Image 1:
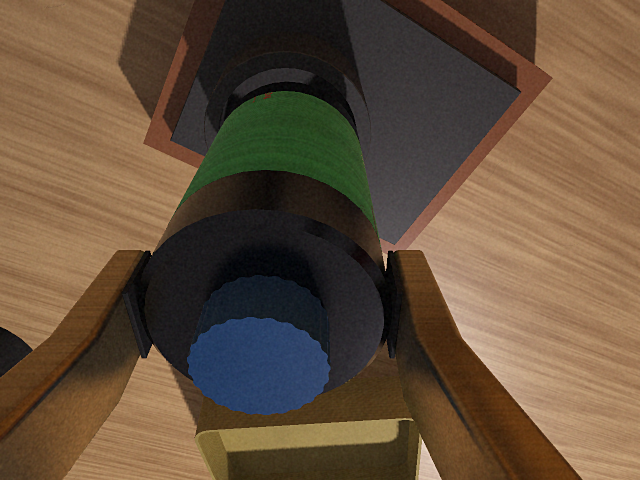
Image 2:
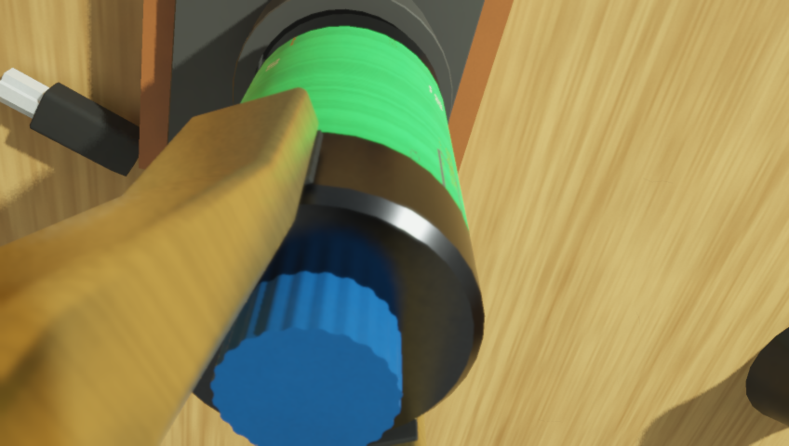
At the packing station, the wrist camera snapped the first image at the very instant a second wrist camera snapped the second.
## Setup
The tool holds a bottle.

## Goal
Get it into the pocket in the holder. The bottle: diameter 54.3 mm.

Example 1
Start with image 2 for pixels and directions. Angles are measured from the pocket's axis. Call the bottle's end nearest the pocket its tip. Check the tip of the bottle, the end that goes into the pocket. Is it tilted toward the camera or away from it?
Toward the camera

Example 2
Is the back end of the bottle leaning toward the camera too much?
No

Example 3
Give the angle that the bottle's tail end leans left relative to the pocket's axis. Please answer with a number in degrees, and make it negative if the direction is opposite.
+3

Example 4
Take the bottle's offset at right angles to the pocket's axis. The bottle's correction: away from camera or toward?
Away from the camera.

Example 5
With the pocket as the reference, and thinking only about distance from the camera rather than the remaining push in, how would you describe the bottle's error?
Closer to the camera than the target
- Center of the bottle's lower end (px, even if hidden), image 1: (290, 151)
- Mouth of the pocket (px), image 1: (288, 138)
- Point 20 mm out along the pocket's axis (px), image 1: (286, 161)
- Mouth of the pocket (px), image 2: (343, 103)
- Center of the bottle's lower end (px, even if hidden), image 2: (348, 107)
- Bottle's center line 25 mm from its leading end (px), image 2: (343, 143)
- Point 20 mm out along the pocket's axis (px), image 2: (343, 127)
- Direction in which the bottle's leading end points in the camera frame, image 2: [0.00, -0.54, 0.84]
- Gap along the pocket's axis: 8.1 mm
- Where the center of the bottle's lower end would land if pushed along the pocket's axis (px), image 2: (348, 97)
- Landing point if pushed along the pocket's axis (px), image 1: (291, 142)

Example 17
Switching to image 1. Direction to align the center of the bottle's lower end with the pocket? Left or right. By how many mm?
1.3 mm left

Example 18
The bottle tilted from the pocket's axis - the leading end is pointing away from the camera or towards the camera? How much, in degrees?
4° away

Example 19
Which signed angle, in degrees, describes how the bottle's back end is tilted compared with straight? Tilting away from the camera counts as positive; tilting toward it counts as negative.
-4°
